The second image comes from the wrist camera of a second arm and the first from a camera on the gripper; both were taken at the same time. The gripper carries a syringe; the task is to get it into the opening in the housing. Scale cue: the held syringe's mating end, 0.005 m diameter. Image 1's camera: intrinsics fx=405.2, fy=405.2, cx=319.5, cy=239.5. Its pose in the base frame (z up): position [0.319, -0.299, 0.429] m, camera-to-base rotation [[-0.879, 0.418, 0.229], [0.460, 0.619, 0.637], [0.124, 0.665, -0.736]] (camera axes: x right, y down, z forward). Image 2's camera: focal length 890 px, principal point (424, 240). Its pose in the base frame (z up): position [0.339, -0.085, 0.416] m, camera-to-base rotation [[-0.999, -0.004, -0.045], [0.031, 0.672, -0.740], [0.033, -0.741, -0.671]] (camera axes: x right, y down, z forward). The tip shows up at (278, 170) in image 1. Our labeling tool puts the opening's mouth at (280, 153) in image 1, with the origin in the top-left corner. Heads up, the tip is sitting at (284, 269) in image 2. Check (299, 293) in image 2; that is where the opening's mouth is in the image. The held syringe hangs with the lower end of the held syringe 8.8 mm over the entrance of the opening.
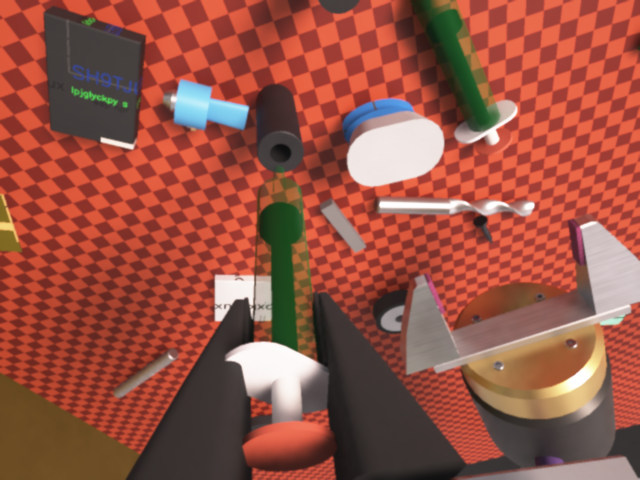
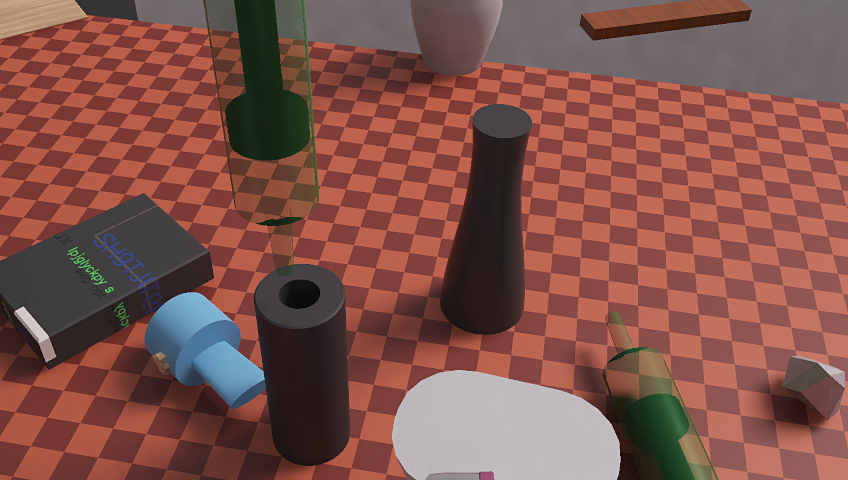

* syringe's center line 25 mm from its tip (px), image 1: (280, 206)
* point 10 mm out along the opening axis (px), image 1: (282, 166)
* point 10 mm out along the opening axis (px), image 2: (296, 260)
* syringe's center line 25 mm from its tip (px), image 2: (273, 172)
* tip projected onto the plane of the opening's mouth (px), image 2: (287, 299)
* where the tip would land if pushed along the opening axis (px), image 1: (277, 158)
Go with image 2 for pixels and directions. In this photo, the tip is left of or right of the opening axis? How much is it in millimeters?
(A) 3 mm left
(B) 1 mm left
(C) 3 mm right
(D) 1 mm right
A
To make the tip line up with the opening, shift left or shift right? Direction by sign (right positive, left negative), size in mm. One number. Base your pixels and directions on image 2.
+3
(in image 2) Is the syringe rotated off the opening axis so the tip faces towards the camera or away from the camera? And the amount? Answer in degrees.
2° towards
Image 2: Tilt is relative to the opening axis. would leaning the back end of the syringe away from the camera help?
no
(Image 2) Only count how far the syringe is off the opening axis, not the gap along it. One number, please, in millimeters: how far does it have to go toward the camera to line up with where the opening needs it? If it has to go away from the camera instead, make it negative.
-1 mm
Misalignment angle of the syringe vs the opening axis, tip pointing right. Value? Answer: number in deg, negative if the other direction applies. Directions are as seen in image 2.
+1
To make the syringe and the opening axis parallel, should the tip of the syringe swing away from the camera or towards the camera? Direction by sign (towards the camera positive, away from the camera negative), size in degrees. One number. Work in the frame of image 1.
+1
